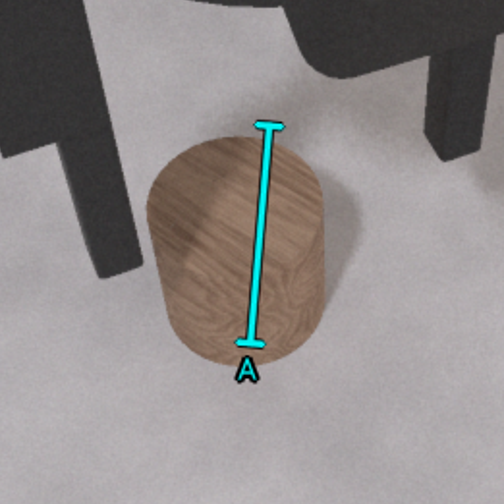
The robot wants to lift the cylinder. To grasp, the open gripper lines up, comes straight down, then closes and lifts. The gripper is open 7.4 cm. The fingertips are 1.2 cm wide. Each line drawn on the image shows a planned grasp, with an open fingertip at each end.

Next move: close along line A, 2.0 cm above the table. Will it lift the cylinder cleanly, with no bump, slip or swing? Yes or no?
Yes
